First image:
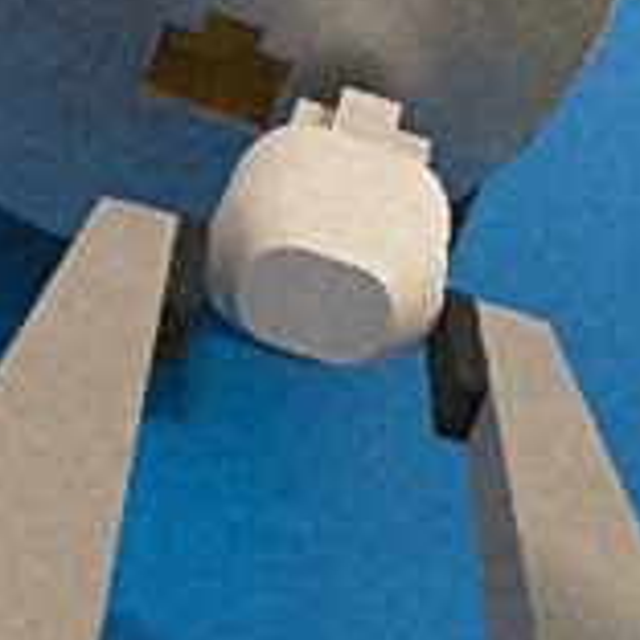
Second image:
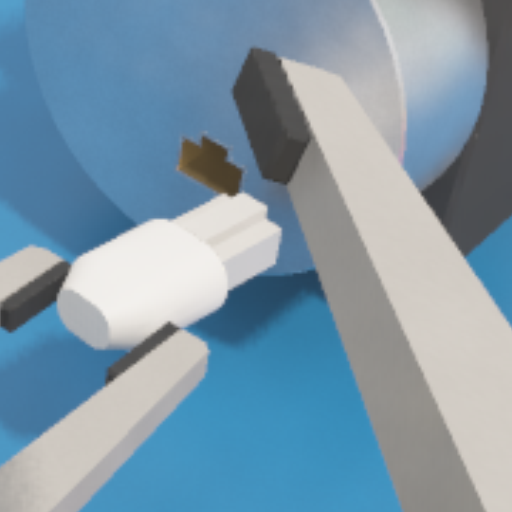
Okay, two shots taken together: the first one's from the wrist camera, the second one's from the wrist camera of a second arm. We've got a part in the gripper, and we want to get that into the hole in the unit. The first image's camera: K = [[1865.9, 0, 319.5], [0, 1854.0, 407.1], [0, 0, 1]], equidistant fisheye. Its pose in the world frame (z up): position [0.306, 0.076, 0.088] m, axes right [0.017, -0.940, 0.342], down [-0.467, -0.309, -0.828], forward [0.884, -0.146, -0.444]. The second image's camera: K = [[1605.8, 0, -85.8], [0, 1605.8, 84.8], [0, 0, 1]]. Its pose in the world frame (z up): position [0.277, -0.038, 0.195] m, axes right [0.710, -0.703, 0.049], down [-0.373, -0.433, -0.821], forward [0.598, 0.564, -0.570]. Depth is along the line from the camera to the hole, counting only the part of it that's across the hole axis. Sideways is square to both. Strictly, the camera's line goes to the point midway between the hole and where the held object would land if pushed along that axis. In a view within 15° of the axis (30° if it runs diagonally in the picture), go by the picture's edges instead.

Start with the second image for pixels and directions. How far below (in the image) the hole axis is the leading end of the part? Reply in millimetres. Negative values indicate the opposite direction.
11.1
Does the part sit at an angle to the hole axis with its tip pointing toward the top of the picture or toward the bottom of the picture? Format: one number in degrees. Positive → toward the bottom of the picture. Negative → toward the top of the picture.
6
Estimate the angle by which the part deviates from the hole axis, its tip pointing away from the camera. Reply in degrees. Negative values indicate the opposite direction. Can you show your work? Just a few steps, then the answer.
Tip at [250, 227]
30 mm back along its center line: [116, 300]
If it were straight, that would be at [131, 317]
The difference has a component of 2.8 px further from the camera
At about 4.37 px/mm, that's 2.8 / 4.37 = 0.6 mm
Its back end leans asin(0.6 / 30) = 1° that way, so its tip points nearer to the camera
Answer: -1
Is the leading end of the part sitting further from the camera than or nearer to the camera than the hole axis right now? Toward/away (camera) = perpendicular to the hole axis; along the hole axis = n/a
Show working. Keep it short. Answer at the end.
The second image: tip at [250, 227], hole at [209, 169]
The first image: tip at [353, 153], hole at [216, 76]
Let g be the gap along the axis, d the offset away from the second image's camera, and s the offset downward in the second image
s ≈ 11.1 mm
In the second image it looks 0.2 mm out along the axis: 0.71 g + 0.7 d - 0.02 s = 0.2
In the first image it looks 12.7 mm across the axis (right is positive): -0.65 d + 0.76 s = 12.7
Solving: g = 7.1 mm, d = -6.6 mm
Answer: nearer
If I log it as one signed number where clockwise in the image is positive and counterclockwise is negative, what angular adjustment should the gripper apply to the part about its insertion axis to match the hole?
3°
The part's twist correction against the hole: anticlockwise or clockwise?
The twist correction is clockwise.
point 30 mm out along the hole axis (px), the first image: [193, 201]
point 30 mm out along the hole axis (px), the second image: [93, 250]
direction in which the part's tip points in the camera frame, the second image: [0.77, -0.30, 0.57]
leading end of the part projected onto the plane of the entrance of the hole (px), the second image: [275, 209]
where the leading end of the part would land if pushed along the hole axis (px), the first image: [352, 126]
